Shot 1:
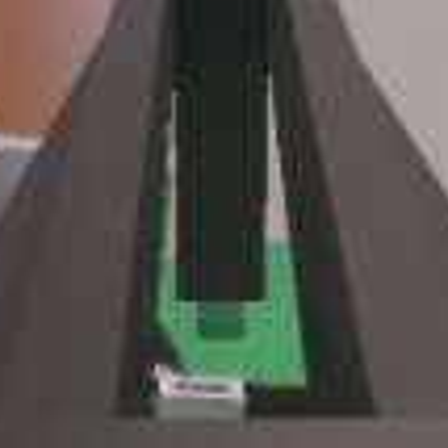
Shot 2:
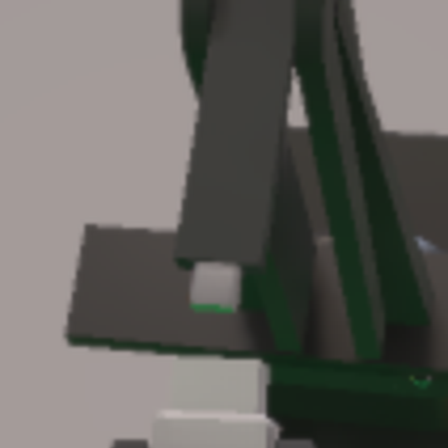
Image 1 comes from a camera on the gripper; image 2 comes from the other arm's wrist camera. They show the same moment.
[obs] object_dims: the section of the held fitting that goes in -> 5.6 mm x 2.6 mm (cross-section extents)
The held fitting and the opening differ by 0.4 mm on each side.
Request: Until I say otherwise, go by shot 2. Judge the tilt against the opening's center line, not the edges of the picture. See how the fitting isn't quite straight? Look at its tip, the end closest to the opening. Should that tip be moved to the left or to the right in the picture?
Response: Right
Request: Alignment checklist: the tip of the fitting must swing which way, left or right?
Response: right
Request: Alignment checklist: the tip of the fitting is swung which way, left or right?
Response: left
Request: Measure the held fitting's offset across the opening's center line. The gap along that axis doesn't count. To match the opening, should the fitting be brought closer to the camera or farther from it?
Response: Closer
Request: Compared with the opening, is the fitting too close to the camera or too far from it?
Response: Too far
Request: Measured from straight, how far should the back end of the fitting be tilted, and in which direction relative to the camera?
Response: 9°, toward the camera
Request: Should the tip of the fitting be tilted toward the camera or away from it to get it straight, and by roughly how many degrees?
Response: Away from the camera, 9°
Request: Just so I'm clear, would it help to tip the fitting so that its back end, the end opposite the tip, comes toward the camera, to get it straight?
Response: Yes
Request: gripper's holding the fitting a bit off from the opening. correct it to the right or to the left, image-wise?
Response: to the right
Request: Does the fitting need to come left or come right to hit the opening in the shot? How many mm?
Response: Right, 1 mm
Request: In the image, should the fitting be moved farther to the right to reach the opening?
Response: Yes
